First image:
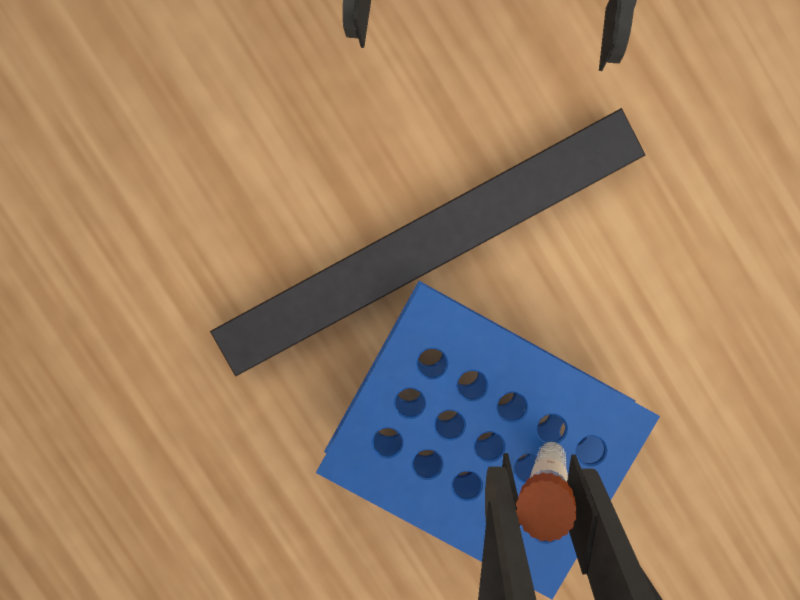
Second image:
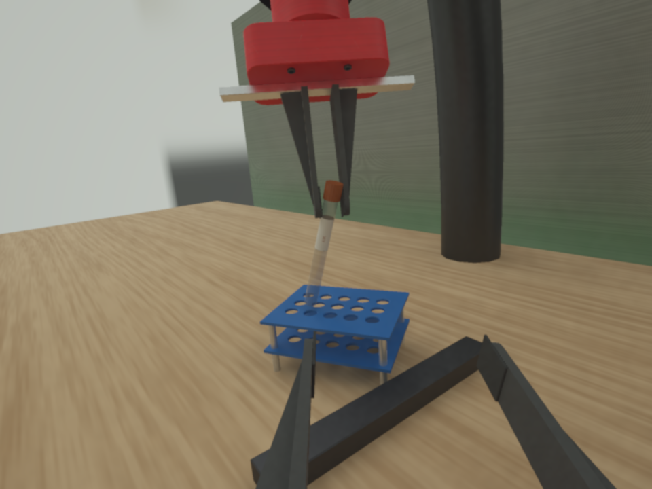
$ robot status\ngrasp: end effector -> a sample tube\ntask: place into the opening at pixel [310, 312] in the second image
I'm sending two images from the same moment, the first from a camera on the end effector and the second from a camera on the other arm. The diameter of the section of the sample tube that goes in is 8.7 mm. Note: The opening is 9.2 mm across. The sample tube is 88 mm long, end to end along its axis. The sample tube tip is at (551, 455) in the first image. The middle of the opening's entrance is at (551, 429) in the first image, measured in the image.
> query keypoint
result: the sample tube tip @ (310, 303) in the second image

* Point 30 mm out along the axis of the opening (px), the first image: (577, 459)
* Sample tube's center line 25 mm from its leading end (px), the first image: (550, 466)
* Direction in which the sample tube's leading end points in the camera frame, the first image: [0.23, 0.12, 0.97]
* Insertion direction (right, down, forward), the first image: [-0.01, -0.07, 1.00]
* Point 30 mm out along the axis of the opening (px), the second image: (306, 271)
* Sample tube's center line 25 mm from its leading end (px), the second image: (316, 272)
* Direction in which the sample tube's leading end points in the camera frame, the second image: [-0.19, 0.90, 0.40]
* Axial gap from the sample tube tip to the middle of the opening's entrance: 4 mm
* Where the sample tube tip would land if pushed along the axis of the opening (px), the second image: (310, 308)
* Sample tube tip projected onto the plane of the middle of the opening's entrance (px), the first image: (549, 451)
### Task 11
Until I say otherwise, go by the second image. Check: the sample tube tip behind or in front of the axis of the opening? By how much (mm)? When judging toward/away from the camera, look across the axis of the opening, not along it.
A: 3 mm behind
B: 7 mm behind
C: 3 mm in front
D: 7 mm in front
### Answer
B
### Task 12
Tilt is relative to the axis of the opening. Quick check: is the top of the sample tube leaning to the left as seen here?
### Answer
No.
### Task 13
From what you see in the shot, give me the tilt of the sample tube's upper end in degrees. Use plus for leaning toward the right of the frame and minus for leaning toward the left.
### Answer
14.1°
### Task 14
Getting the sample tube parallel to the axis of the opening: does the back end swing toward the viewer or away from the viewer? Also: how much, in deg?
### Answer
Away, 10.6°
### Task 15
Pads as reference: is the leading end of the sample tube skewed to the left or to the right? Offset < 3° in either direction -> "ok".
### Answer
Left
